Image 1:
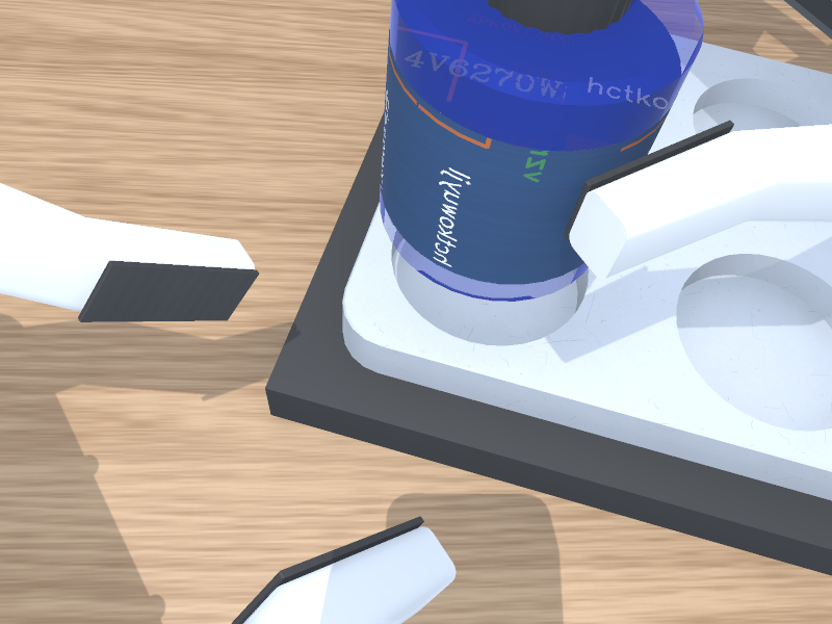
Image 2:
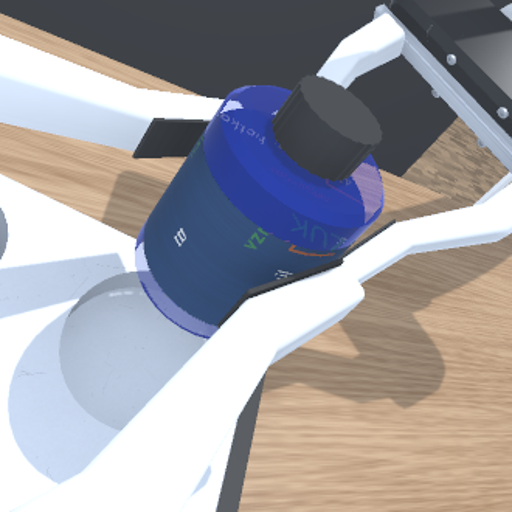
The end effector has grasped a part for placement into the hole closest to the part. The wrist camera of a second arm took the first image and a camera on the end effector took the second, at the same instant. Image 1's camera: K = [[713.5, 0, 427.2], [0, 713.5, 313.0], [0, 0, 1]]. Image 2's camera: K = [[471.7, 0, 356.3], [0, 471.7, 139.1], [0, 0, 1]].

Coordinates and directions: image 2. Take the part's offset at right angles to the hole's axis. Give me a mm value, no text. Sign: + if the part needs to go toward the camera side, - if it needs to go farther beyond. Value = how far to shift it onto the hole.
9.8
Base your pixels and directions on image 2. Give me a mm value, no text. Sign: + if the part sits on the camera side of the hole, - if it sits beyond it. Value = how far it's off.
-9.8
